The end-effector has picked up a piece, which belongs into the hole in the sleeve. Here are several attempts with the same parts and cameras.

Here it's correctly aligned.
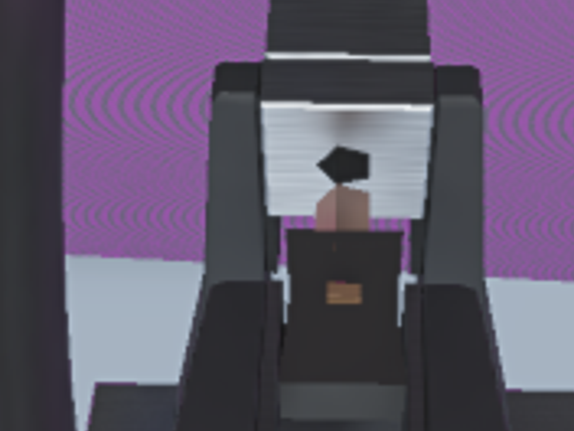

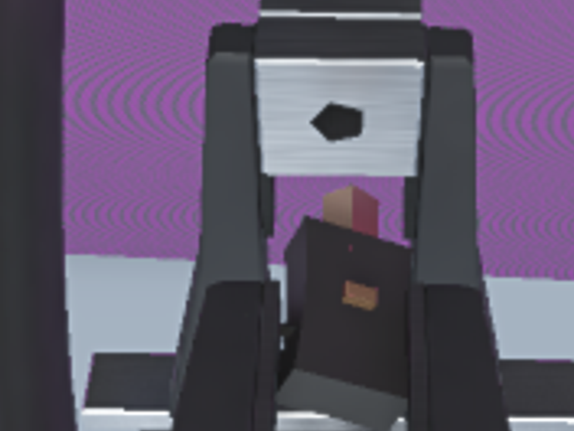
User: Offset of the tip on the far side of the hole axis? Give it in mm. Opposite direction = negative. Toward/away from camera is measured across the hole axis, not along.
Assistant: 1.8
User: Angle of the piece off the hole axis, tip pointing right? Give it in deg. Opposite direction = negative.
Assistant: 1.2

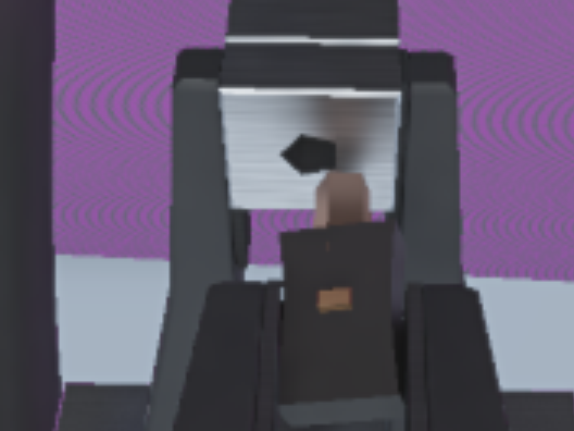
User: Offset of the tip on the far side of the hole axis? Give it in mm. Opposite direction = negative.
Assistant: 2.3
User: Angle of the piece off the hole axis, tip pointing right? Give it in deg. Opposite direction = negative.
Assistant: -1.1

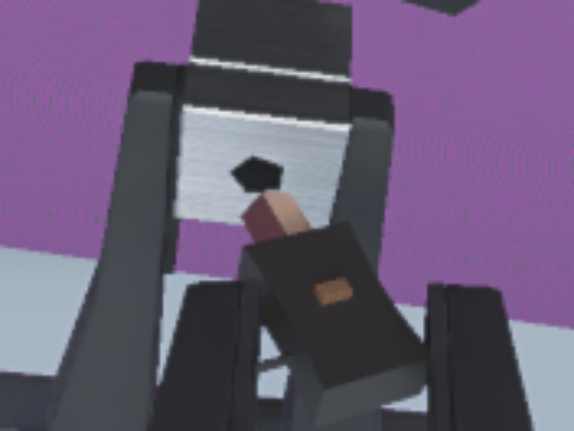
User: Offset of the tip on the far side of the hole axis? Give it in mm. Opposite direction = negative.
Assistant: -3.3
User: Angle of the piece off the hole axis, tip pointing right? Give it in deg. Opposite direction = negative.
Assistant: -27.2

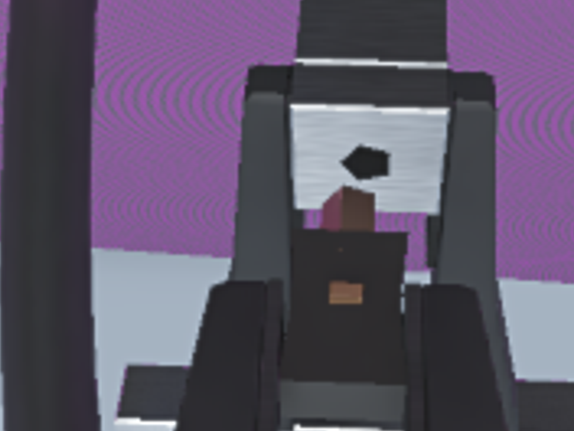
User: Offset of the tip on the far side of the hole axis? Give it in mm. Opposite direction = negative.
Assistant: -8.1
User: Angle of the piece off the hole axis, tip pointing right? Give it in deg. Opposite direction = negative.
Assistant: 0.0

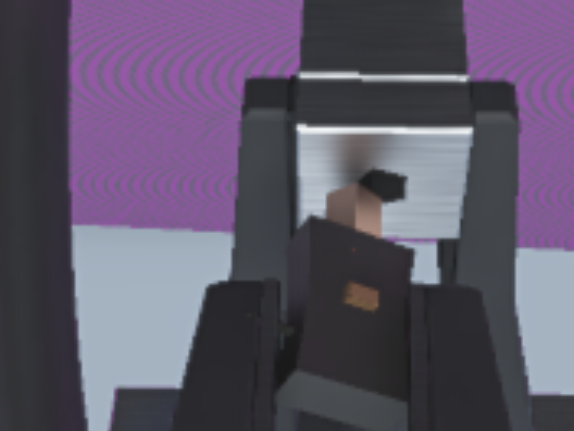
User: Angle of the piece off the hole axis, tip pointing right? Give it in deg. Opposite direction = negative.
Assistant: 2.1

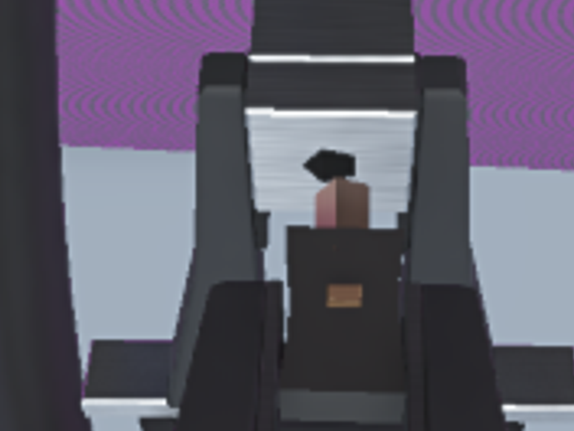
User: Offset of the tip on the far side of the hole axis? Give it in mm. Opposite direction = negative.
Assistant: -3.6
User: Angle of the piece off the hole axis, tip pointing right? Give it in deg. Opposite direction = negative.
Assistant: 0.0

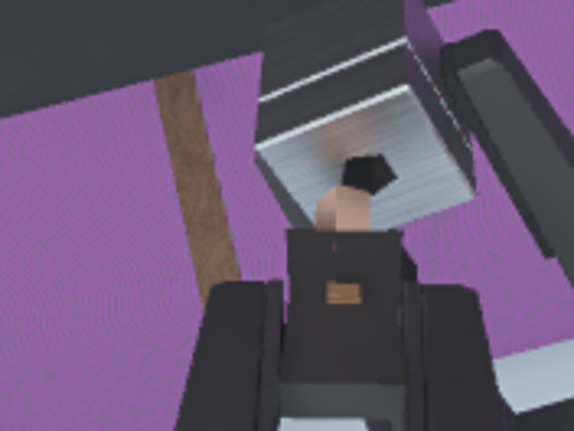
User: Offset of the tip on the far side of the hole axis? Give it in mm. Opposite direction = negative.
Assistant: 1.7
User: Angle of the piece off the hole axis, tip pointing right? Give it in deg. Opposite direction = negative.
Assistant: 0.3
